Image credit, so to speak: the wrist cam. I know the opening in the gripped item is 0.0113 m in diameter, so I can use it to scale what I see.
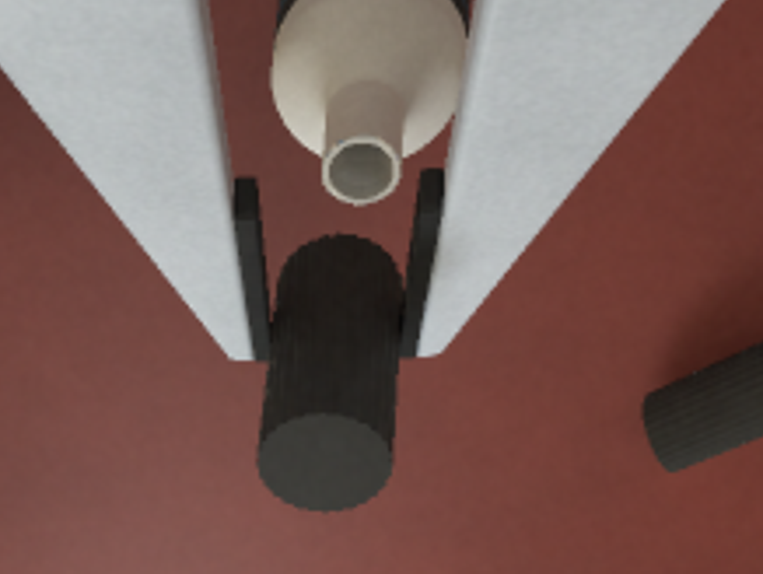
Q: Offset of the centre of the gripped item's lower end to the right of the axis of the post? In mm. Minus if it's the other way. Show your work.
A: Leading end at (339, 289), post at (361, 171)
Gap along the axis ≈ 17.5 mm
Pushed straight on, it lands at (347, 189)
Its miss has a component of 12.6 px left
Scale that way ≈ 7.51 px/mm
Offset = 12.6 / 7.51 = 1.7 mm
Final answer: -1.7
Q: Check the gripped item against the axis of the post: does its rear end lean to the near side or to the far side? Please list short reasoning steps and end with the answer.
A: Leading end at (339, 289)
30 mm back along its center line: (324, 462)
If it were straight, that would be at (324, 479)
The difference has a component of 15.4 px to the near side
At about 5.38 px/mm, that's 15.4 / 5.38 = 2.9 mm
Its rear end leans asin(2.9 / 30) = 6° that way, so its leading end points to the far side
Final answer: near side
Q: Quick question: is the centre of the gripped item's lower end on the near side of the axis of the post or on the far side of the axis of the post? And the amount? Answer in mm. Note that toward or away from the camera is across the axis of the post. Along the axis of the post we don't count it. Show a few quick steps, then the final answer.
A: Leading end at (339, 289), post at (361, 171)
Gap along the axis ≈ 17.5 mm
Pushed straight on, it lands at (347, 189)
Its miss has a component of 17.8 px to the far side
Scale that way ≈ 6.47 px/mm
Offset = 17.8 / 6.47 = 2.8 mm
Final answer: far side, 2.8 mm
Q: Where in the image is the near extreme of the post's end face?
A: (363, 136)
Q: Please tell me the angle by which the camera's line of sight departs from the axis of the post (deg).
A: 40 degrees
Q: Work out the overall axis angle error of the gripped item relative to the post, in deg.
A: 5 degrees
